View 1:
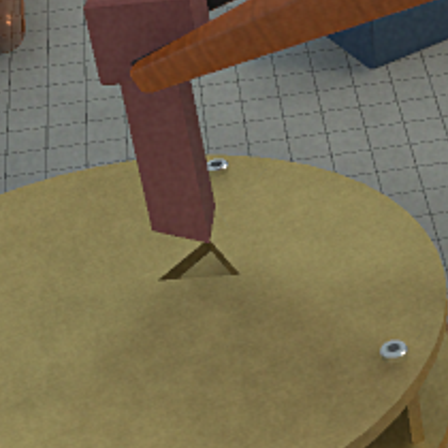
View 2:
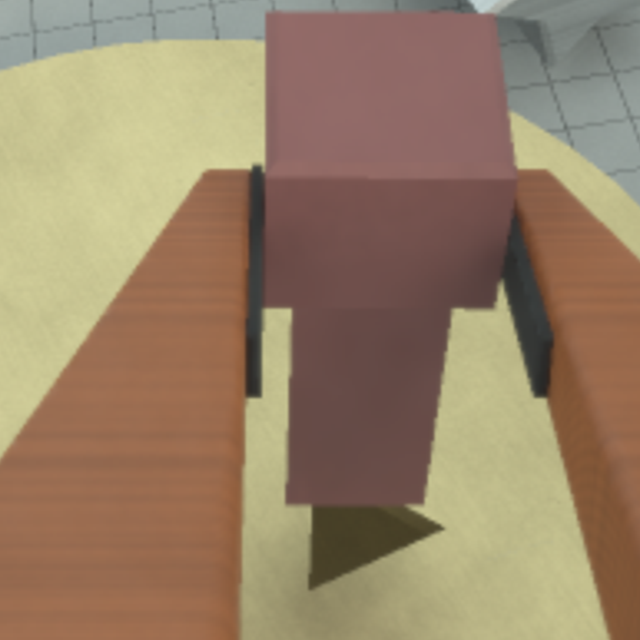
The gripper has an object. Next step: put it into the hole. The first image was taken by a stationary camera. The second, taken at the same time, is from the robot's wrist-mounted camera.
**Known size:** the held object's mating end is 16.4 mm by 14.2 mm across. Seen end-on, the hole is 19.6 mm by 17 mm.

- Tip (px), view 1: (192, 228)
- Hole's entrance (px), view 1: (202, 264)
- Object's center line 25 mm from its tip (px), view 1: (173, 135)
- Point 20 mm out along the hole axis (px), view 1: (187, 192)
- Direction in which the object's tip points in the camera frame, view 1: [0.07, 0.86, 0.51]
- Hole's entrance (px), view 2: (356, 523)
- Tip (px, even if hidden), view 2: (353, 474)
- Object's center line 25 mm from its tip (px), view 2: (364, 346)
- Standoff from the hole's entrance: 10.7 mm
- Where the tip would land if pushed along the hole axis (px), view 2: (349, 522)
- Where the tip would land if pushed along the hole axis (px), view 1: (200, 266)
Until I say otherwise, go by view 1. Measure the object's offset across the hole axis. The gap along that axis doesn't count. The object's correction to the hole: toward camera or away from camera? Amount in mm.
Away from camera, 0.9 mm.
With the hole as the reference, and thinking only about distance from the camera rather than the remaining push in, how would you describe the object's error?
Closer to the camera than the target
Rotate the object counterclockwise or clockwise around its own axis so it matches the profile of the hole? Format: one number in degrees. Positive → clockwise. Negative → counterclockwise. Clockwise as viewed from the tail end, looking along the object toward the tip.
-27
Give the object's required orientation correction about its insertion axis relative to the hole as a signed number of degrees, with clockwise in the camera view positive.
-27°
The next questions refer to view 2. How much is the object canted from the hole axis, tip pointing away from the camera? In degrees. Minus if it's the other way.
0
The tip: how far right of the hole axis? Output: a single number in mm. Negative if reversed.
-0.9
